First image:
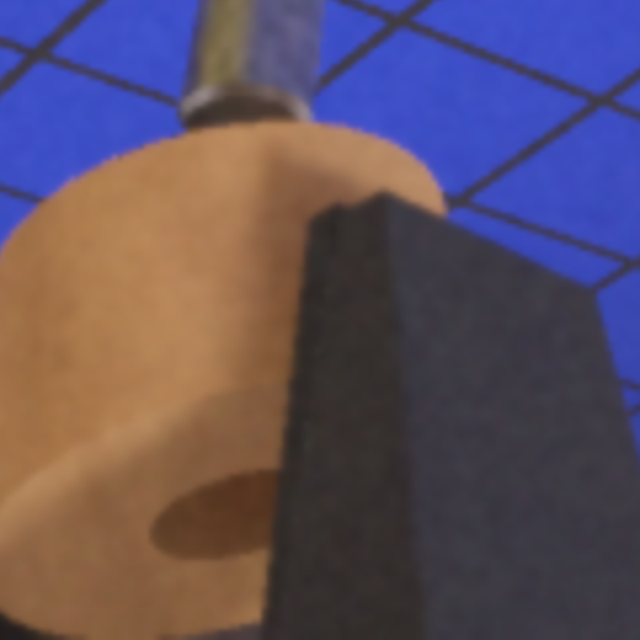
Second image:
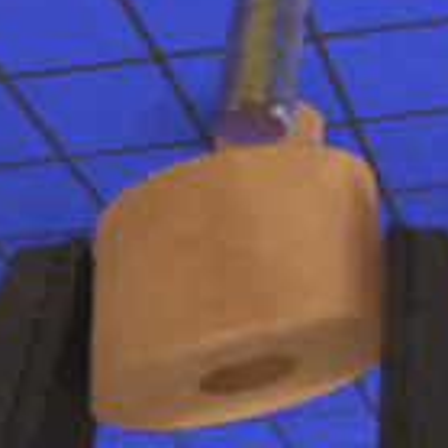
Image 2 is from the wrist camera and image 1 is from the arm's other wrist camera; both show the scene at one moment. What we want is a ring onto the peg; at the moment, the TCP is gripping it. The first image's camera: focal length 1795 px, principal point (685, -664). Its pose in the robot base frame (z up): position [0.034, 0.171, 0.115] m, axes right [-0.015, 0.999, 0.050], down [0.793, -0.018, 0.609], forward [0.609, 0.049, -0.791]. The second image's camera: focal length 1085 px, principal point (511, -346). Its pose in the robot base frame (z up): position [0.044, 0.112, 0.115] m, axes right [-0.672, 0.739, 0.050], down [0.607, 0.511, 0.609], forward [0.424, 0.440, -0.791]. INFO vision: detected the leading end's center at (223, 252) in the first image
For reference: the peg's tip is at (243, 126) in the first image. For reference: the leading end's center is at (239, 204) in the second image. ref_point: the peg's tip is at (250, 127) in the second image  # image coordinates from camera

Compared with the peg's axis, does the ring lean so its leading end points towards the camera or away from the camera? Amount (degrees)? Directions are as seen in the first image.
Away, 5°
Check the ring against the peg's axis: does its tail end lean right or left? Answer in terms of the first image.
Right
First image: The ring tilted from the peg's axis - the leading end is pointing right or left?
Left
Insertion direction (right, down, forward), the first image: [-0.05, -0.61, 0.79]
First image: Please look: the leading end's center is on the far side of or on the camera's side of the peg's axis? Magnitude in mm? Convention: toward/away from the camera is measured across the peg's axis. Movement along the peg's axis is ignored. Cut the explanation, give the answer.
0.0 mm
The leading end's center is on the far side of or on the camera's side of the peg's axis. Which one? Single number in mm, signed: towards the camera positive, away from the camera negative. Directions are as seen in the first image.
0.0
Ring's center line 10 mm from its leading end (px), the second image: (248, 356)
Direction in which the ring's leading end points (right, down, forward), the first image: [-0.26, -0.55, 0.79]
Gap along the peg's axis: 6.0 mm
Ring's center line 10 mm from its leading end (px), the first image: (237, 485)
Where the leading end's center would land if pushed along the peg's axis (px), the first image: (242, 126)
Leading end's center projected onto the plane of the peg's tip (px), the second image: (250, 127)
